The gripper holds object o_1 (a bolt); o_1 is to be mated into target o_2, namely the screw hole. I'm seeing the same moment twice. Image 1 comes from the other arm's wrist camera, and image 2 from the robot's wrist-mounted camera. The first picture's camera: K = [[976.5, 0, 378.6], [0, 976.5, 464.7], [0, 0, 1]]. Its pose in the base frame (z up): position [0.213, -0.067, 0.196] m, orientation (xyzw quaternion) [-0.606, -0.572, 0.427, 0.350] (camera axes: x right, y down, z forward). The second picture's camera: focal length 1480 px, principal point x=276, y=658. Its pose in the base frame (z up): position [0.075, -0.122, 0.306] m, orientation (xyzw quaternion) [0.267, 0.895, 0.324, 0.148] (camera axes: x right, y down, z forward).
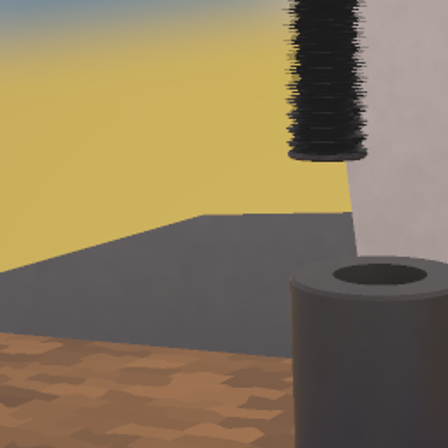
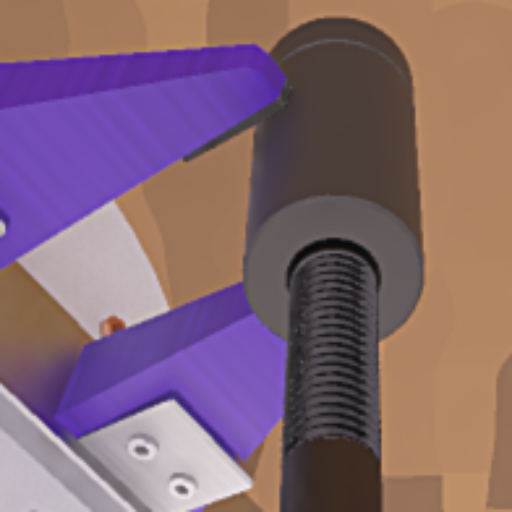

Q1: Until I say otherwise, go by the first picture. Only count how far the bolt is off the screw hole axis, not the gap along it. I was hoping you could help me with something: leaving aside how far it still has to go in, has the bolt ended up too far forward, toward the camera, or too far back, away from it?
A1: back
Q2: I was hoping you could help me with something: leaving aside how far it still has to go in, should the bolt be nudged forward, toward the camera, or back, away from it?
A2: forward
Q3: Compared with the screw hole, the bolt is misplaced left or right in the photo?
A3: Left
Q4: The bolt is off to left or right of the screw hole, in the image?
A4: Left
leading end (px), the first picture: x=327, y=157
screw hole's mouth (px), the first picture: x=380, y=274
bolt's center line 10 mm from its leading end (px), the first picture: x=325, y=44
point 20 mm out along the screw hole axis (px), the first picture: x=381, y=50
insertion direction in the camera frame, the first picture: [0.00, 0.91, 0.41]
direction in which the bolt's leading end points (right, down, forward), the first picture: [0.00, 0.91, 0.41]
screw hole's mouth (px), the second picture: x=333, y=279
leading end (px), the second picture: x=333, y=285
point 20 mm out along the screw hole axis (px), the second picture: x=331, y=410
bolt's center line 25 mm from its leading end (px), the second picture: x=331, y=470
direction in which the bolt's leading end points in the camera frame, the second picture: [0.03, -0.74, 0.67]
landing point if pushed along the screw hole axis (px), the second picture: x=334, y=221
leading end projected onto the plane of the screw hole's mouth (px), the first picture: x=329, y=265
